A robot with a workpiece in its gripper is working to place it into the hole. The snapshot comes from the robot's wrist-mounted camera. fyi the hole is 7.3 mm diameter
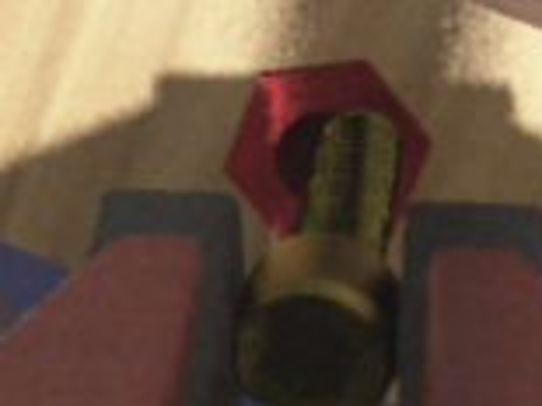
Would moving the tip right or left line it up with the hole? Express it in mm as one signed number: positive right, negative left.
-2
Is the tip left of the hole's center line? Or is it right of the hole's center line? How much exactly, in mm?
2 mm right
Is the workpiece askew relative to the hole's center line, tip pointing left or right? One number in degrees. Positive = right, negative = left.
1
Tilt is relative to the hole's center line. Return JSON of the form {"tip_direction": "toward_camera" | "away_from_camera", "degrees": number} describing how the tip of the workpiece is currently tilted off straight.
{"tip_direction": "toward_camera", "degrees": 5}
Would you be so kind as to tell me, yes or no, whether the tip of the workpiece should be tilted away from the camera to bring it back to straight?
Yes
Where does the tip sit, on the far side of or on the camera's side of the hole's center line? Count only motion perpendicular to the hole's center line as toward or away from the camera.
camera's side
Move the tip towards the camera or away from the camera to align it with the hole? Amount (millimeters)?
2 mm away
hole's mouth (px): (326, 159)
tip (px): (363, 147)
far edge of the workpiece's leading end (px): (354, 184)
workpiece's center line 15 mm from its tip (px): (338, 247)
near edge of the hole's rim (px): (336, 111)
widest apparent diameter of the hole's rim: 104 px
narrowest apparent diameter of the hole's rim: 97 px
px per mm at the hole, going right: 14.3
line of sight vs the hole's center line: 20°
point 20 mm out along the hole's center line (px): (298, 273)
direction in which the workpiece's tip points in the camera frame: [0.17, -0.31, 0.93]
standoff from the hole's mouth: 1 mm
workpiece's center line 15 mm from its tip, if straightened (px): (347, 229)
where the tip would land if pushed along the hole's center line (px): (364, 141)
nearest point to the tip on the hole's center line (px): (324, 165)
